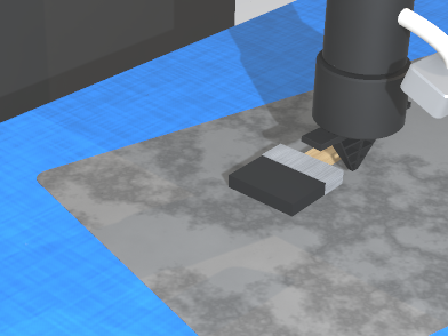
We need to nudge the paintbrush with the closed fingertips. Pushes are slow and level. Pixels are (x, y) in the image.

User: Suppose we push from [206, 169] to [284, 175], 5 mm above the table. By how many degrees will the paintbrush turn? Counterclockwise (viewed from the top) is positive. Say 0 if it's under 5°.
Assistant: 13
